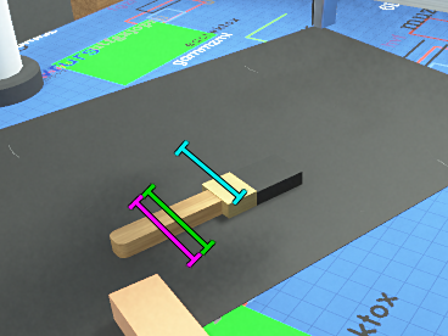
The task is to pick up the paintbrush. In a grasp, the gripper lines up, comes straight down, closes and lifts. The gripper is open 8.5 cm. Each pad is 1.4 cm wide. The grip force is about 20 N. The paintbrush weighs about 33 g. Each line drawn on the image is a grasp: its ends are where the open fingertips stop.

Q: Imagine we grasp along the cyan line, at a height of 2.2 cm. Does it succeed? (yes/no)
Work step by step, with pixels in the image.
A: Open fingertips: [181, 148] and [239, 197]
Way in: clear.
Between the pads: nothing. They close 0.9 cm short of it.
Answer: no
